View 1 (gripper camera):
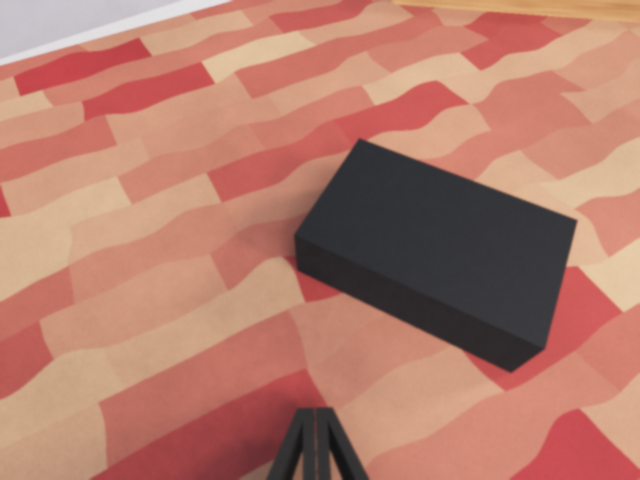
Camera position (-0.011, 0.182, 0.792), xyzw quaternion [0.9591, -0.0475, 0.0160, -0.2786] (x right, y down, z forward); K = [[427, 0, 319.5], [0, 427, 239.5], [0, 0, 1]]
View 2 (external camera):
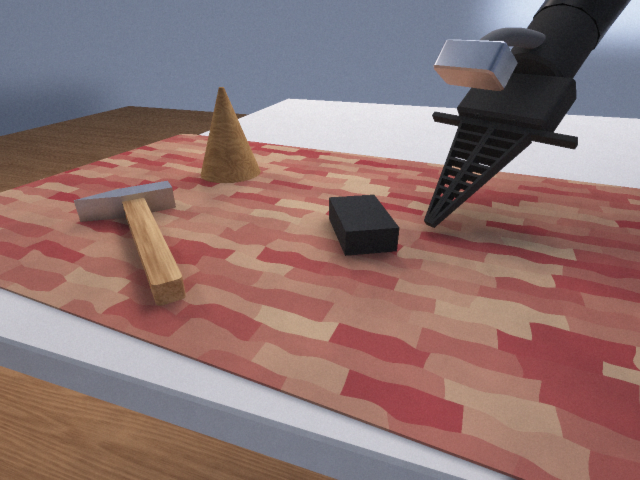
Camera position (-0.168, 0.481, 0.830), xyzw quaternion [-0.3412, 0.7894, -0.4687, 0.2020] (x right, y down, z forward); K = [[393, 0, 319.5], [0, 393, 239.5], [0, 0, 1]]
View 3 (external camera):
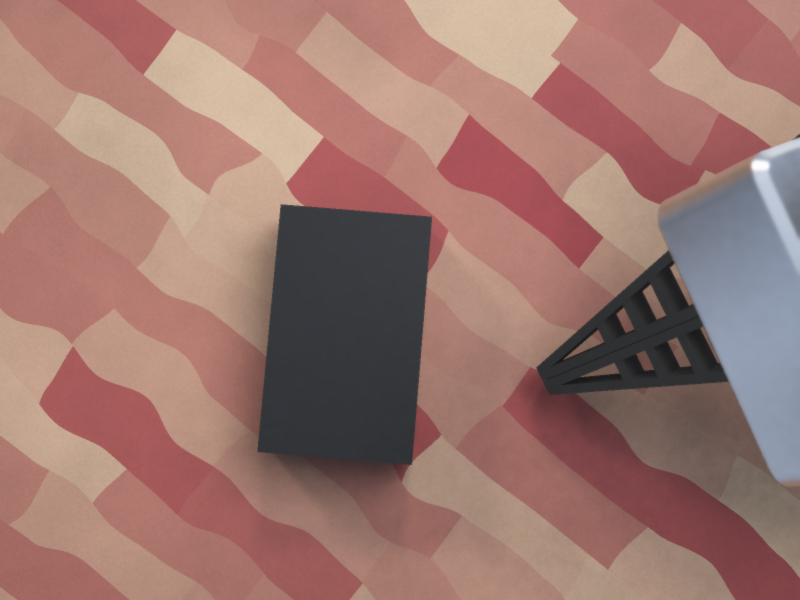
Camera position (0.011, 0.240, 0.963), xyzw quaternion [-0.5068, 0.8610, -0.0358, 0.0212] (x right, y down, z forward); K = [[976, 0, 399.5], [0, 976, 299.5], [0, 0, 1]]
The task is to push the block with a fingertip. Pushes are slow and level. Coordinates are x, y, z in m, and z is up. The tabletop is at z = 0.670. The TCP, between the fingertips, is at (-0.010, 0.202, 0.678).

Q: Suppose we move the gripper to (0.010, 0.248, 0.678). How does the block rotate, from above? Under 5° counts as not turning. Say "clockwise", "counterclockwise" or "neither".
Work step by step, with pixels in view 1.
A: The push goes from (315, 419) to (365, 252).
In view 1, it goes mostly up.
The center of mass is at (429, 246). Projected to the push's height, it's at (427, 251).
The push's line passes left of the center of mass.
Pushing up, left of the center of mass, turns it clockwise.
Answer: clockwise

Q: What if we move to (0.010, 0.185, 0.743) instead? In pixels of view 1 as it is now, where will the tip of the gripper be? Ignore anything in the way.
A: (513, 457)
